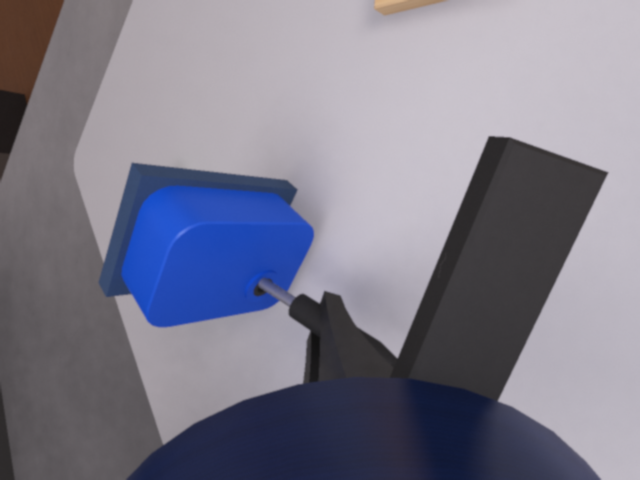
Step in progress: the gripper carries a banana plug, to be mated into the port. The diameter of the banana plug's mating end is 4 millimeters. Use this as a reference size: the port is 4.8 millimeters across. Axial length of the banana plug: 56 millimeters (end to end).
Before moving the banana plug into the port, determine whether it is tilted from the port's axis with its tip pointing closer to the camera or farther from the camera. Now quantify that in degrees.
4 degrees farther
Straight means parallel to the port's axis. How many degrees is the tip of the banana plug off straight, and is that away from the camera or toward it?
4°, away from the camera
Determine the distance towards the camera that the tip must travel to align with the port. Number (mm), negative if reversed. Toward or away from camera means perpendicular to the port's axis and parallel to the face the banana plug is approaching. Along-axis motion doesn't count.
-4.1
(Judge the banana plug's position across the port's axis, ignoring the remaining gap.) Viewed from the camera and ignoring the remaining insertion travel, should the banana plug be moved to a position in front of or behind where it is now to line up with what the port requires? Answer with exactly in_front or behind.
behind
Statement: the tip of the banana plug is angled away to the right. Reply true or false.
false
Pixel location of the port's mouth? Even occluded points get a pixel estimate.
(263, 287)
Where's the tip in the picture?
(261, 281)
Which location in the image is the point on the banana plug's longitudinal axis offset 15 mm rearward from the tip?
(291, 301)
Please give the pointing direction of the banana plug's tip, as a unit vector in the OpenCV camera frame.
[-0.74, -0.39, 0.54]
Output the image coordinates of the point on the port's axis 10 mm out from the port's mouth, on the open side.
(278, 305)
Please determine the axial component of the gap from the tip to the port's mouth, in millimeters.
0.5
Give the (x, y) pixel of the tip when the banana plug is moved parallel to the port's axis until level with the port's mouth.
(260, 281)
